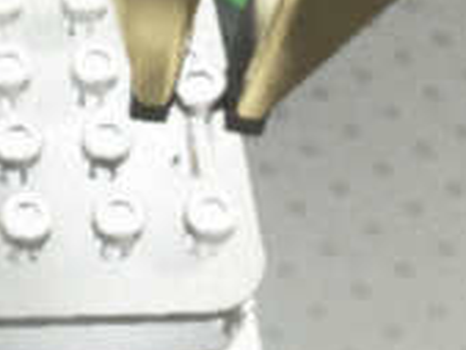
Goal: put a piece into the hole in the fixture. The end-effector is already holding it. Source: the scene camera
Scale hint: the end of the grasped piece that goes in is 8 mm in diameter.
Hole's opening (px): (189, 165)
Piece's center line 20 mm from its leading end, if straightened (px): (209, 115)

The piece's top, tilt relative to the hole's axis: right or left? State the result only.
Left

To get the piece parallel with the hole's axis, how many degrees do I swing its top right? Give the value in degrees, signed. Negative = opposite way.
+7
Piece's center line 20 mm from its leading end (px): (198, 114)
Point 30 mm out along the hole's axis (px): (208, 90)
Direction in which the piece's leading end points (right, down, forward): [0.11, 0.67, 0.74]
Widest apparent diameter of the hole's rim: 36 px
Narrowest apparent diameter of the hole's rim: 29 px
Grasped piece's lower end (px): (196, 164)

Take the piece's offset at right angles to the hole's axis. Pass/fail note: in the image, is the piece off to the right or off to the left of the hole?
Off to the right

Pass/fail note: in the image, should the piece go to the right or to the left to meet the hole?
To the left
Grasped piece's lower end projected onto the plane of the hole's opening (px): (196, 165)
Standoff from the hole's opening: 1 mm
